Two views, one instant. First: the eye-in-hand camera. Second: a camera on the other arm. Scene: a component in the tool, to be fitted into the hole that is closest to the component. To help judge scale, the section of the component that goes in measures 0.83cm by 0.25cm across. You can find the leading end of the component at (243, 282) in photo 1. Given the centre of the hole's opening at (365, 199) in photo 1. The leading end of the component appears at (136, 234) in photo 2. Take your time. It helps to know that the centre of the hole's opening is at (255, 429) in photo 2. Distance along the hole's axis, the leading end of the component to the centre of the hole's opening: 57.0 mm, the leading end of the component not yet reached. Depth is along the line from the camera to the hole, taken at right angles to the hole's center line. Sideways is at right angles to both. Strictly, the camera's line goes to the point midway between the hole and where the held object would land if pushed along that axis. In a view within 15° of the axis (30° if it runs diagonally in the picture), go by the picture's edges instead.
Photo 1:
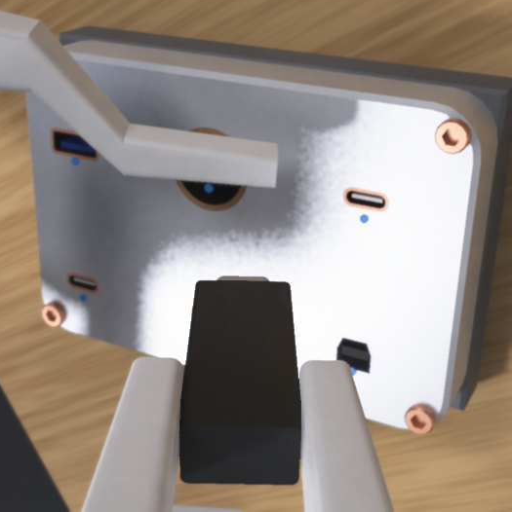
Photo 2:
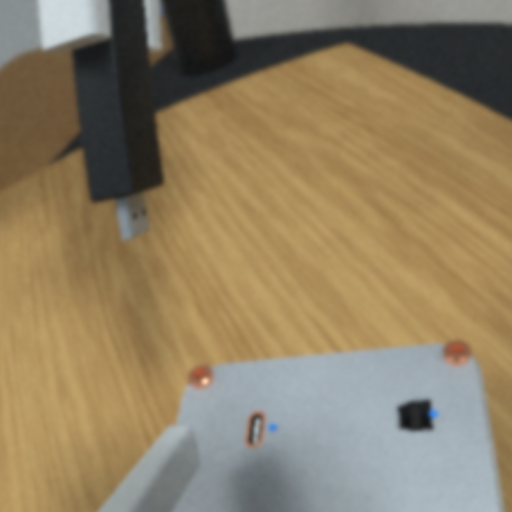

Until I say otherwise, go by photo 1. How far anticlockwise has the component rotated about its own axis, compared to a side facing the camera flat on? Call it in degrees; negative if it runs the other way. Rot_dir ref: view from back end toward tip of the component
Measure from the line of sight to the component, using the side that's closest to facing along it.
0
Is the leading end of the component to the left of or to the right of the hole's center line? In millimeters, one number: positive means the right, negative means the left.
0.9
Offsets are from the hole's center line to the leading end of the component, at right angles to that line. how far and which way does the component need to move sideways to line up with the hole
0.9 mm left
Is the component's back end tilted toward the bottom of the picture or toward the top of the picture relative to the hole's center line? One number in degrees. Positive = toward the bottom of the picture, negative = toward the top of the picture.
1
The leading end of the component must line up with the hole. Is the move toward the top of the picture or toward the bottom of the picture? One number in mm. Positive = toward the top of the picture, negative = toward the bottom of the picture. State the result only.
-5.3
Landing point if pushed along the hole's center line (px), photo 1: (371, 176)
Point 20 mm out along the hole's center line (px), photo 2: (228, 375)
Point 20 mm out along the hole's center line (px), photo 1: (328, 231)
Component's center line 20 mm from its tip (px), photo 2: (118, 117)
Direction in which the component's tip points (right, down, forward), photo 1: [0.00, -0.41, 0.91]
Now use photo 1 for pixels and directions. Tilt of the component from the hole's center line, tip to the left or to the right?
Left
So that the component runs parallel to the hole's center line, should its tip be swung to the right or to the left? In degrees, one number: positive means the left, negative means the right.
-27
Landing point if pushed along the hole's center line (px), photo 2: (234, 427)
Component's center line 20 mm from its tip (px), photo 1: (241, 349)
